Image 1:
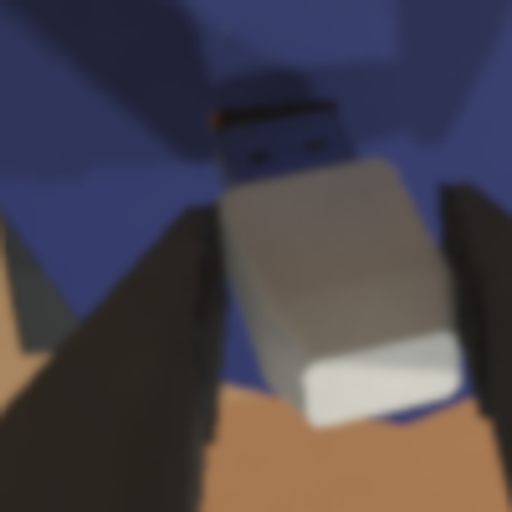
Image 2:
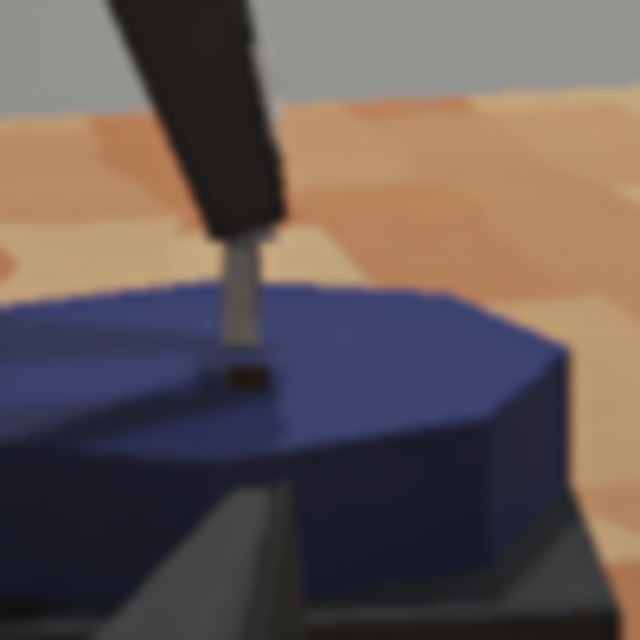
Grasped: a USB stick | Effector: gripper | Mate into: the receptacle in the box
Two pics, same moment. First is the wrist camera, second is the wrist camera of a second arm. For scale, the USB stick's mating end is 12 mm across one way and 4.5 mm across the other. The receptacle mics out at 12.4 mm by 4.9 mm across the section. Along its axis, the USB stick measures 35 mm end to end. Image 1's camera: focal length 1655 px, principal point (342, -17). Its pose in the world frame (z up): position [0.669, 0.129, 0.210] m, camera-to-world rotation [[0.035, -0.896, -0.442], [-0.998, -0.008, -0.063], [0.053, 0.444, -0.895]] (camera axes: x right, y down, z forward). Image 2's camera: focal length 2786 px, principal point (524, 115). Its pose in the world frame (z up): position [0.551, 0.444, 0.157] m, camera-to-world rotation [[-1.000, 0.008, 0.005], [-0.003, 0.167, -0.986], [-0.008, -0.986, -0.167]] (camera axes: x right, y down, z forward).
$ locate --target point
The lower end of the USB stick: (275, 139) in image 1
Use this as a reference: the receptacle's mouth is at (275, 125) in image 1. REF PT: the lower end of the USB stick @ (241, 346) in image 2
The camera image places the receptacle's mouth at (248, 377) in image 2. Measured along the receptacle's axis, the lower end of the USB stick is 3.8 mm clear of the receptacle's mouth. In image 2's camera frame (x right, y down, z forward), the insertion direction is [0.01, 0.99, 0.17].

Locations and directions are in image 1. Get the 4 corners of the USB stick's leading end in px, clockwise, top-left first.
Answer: (211, 132), (334, 107), (337, 146), (216, 171)

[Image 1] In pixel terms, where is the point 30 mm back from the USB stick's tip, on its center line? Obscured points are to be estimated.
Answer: (363, 337)

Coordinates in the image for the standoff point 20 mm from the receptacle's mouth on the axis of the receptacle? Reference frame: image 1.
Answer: (279, 246)

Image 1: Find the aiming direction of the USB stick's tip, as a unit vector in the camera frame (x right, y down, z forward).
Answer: [-0.27, -0.44, 0.86]

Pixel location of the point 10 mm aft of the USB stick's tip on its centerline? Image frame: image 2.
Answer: (241, 261)

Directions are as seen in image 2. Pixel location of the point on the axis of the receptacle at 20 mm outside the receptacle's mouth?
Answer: (244, 211)

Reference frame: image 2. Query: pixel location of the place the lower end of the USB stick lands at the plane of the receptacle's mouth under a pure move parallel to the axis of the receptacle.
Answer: (242, 377)

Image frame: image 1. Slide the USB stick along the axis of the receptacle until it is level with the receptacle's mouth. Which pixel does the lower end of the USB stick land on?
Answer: (274, 118)

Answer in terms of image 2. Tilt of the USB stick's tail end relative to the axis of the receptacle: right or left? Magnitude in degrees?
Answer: Right, 2 degrees

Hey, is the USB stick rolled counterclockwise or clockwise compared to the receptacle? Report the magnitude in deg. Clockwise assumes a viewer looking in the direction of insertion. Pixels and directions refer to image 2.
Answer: 0 degrees

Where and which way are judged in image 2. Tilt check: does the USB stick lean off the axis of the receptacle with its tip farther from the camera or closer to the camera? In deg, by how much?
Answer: Closer, 12 degrees

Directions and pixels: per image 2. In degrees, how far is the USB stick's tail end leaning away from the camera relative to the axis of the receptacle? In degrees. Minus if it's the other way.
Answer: +12

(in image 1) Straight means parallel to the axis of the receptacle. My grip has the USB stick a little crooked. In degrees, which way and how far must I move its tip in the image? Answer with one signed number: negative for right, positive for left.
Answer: -13°
